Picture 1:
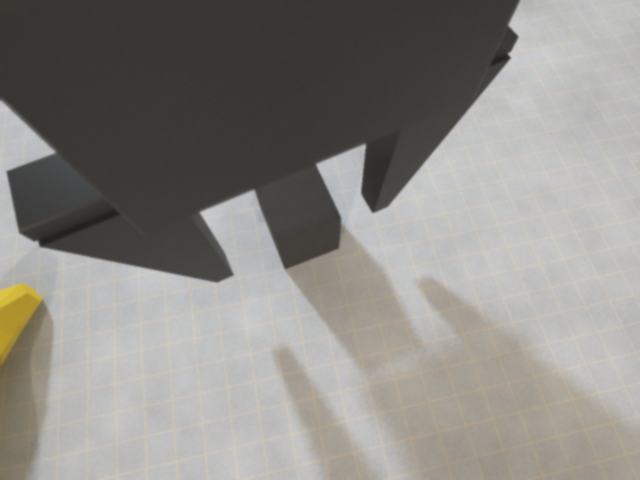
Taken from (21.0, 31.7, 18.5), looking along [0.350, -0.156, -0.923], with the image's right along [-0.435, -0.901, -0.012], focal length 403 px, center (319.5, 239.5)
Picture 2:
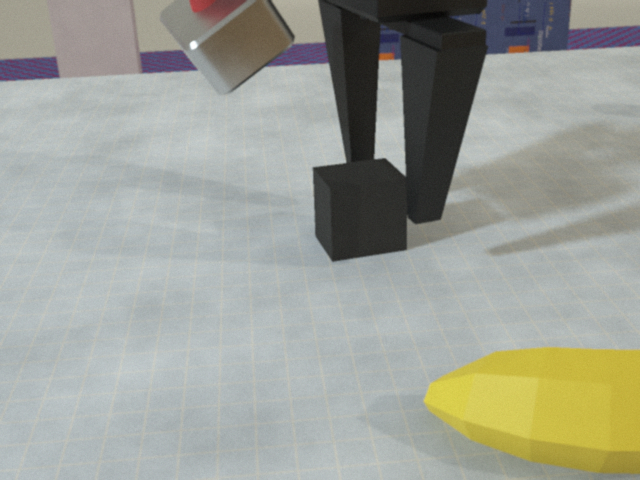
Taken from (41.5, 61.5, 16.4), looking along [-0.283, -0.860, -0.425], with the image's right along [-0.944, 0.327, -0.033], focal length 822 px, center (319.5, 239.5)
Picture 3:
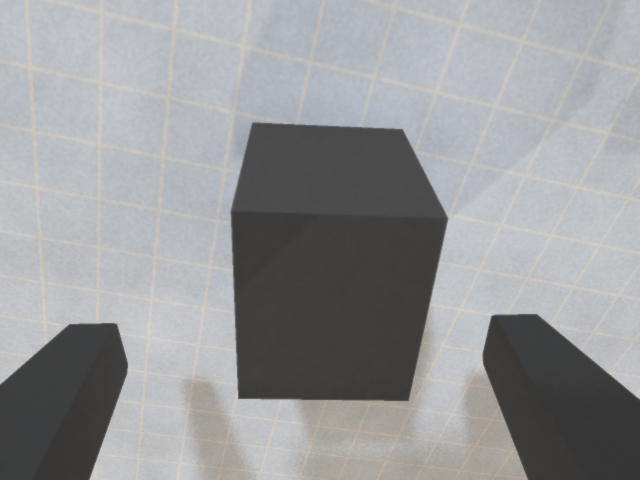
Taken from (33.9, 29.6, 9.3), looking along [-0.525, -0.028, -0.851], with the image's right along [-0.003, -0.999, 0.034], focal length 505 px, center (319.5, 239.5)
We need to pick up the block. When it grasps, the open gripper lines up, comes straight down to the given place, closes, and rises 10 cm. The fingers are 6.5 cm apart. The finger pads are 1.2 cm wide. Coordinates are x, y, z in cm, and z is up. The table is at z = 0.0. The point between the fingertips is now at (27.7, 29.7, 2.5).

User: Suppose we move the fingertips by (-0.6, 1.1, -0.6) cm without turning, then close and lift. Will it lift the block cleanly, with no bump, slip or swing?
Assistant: No

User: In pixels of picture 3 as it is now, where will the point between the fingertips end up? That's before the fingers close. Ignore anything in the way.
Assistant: (250, 344)

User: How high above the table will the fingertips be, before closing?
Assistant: 1.9 cm

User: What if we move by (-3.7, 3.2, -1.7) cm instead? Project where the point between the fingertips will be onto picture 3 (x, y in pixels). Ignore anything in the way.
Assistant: (176, 408)

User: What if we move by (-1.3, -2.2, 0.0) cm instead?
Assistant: (420, 387)

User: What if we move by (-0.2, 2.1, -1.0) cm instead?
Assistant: (197, 313)
